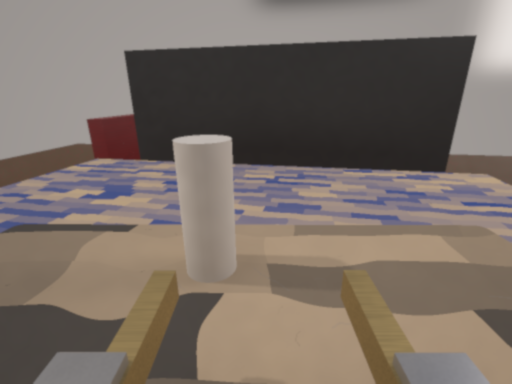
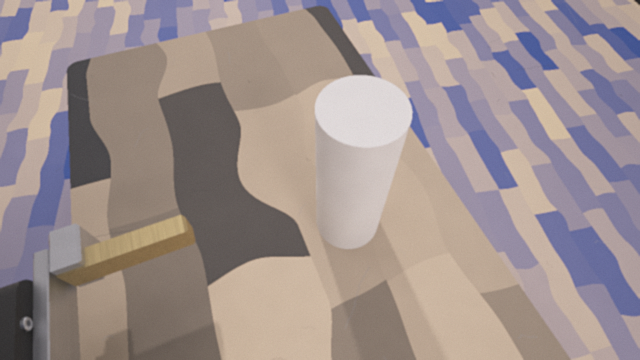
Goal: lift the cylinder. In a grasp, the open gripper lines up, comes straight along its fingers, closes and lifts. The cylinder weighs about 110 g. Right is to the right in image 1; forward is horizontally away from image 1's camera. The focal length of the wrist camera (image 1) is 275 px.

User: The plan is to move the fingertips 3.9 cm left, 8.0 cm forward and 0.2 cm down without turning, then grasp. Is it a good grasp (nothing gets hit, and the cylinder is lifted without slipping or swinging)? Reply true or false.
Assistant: true
